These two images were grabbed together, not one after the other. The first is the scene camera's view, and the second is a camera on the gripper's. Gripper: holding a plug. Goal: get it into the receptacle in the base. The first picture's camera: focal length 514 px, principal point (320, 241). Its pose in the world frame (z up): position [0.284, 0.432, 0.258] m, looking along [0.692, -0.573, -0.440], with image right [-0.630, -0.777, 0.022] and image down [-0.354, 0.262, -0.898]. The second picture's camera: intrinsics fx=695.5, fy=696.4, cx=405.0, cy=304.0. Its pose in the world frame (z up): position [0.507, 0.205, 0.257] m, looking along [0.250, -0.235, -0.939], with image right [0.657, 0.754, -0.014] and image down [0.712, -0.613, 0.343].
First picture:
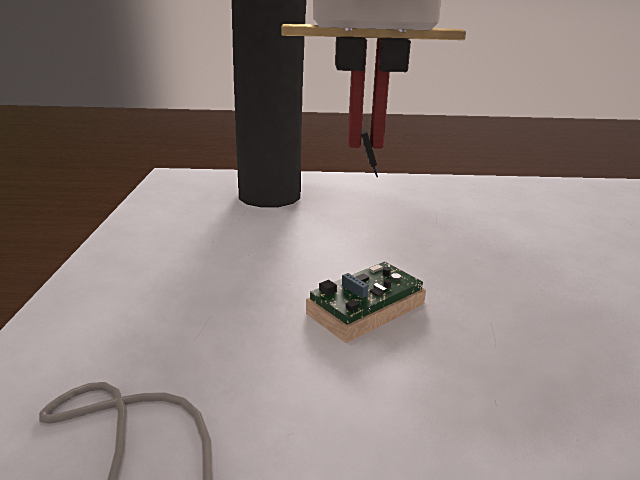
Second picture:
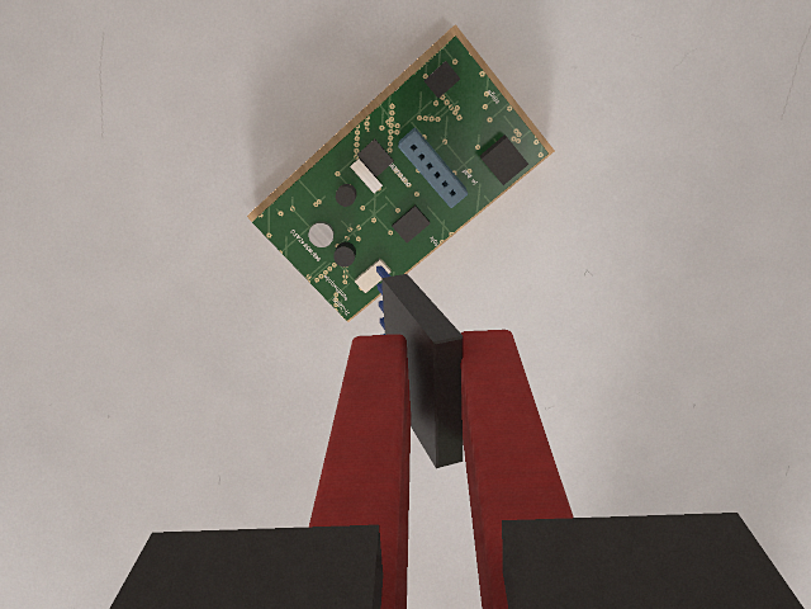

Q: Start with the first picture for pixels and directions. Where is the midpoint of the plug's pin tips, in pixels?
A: (376, 174)

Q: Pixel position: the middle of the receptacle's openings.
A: (355, 279)

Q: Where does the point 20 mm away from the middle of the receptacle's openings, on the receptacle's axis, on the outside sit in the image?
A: (356, 257)

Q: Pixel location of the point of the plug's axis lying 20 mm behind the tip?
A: (368, 148)

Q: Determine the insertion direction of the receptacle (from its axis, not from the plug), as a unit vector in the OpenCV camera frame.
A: [-0.02, 0.90, 0.44]

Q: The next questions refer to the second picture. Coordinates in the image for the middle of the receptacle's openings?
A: (433, 170)

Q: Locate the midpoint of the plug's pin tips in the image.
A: (381, 311)

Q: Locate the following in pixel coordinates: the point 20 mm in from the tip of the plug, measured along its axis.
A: (418, 362)

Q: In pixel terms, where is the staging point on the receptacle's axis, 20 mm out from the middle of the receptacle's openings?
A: (435, 182)

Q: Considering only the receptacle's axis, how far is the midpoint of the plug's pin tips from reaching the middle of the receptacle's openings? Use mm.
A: 82.4 mm

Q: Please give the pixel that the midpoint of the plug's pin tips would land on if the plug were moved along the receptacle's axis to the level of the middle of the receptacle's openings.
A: (394, 214)

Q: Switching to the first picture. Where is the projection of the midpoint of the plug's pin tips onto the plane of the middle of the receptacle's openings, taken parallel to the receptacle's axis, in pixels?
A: (369, 272)

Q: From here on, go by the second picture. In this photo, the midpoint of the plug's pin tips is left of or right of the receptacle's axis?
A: left

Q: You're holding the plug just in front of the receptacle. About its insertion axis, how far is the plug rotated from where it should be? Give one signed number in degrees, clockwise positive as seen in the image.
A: +38°

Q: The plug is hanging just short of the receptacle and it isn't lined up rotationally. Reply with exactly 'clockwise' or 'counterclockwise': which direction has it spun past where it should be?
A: clockwise

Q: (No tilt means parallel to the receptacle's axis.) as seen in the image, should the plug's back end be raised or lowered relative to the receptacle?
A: it should be raised.

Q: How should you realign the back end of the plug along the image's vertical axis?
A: Tilt it up

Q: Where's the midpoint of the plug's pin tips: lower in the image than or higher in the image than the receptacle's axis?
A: lower

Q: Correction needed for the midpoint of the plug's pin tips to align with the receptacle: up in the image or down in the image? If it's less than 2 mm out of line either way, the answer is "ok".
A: up
